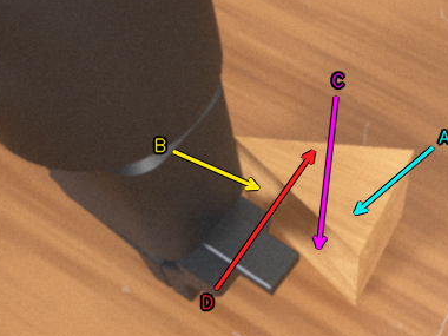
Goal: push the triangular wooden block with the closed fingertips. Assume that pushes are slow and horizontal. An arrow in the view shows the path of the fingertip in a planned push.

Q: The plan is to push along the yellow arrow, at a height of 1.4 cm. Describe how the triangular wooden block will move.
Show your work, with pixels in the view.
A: The push goes from [174, 151] to [257, 187].
In the view, it goes mostly right.
The center of mass is at [334, 211]. Projected to the push's height, it's at [334, 221].
The push's line passes through the center of mass.
Pushing right, through the center of mass, slides it with almost no turn.
Answer: It slides along with almost no turn.
